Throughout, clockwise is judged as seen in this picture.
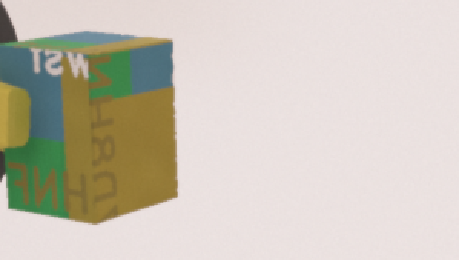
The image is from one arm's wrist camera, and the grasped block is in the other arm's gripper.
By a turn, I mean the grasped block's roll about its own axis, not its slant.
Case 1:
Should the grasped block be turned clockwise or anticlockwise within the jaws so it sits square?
Clockwise
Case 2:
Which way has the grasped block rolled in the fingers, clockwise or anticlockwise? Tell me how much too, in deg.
Anticlockwise, 8°
